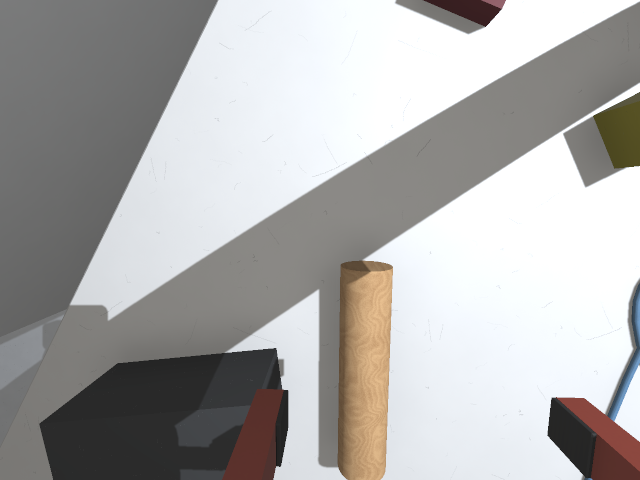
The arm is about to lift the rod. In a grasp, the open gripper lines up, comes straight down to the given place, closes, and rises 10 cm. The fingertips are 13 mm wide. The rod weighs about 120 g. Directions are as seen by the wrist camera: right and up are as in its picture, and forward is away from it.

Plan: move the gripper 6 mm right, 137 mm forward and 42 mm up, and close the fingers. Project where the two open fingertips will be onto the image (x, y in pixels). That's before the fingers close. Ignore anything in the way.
[315, 253] and [422, 255]

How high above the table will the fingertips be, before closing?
26 mm

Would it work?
No.
